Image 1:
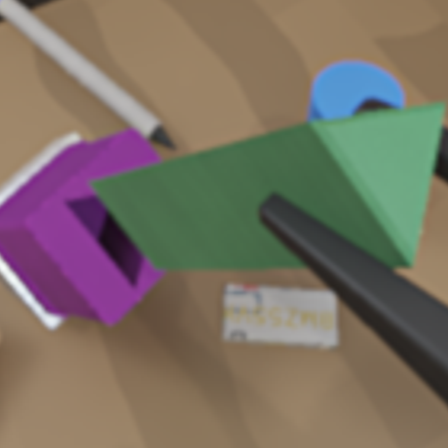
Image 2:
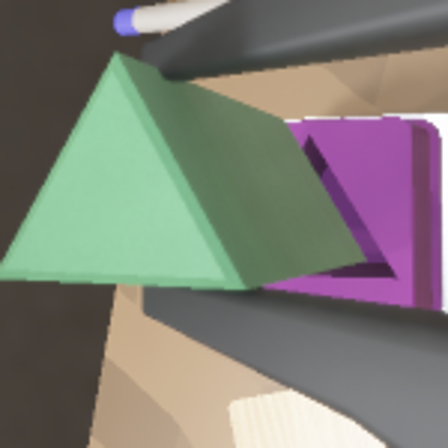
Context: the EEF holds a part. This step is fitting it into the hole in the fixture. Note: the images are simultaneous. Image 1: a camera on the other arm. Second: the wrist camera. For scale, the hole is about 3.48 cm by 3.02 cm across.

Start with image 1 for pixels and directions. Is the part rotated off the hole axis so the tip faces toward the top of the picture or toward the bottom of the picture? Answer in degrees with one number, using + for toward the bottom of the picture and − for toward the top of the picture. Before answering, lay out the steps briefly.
Tip at (142, 205)
50 mm back along its center line: (239, 189)
If it were straight, that would be at (235, 194)
The difference has a component of 5.3 px toward the top of the picture
At about 4.37 px/mm, that's 5.3 / 4.37 = 1.2 mm
Its tail end leans asin(1.2 / 50) = 1° that way, so its tip points toward the bottom of the picture
Answer: 1
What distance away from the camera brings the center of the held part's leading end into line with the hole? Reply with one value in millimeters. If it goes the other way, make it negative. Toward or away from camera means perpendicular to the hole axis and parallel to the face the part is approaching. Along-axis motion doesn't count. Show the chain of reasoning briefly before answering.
Tip at (142, 205), hole at (122, 224)
Gap along the axis ≈ 11.6 mm
Pushed straight in, it lands at (126, 207)
Its miss has a component of 4.8 px further from the camera
Scale that way ≈ 3.04 px/mm
Offset = 4.8 / 3.04 = 1.6 mm
Answer: -1.6
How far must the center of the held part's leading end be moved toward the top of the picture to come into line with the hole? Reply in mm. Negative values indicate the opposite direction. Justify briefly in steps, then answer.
Tip at (142, 205), hole at (122, 224)
Gap along the axis ≈ 11.6 mm
Pushed straight in, it lands at (126, 207)
Its miss has a component of 15.7 px toward the top of the picture
Scale that way ≈ 3.34 px/mm
Offset = 15.7 / 3.34 = 4.7 mm
Answer: -4.7
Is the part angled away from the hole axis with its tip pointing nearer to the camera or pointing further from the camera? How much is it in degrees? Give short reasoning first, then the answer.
If it were straight, the part would be seen about 25° from end-on
It's seen about 27° from end-on
Its tail end leans 27 - 25 = 2° further from the camera, so its tip points nearer to the camera
Answer: nearer, 2 deg
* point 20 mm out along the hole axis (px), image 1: (151, 221)
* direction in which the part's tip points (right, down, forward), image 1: [-0.43, 0.13, 0.89]
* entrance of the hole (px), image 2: (311, 229)
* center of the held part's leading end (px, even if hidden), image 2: (285, 211)
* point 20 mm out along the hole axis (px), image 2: (292, 233)
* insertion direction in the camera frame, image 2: [0.43, 0.00, 0.91]
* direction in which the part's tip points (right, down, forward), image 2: [0.43, 0.03, 0.90]
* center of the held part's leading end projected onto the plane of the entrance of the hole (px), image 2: (296, 210)
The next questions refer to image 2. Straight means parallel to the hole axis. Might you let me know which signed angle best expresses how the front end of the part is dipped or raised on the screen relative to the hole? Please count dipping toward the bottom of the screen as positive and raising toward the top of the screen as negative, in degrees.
+2°
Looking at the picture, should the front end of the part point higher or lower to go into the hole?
higher
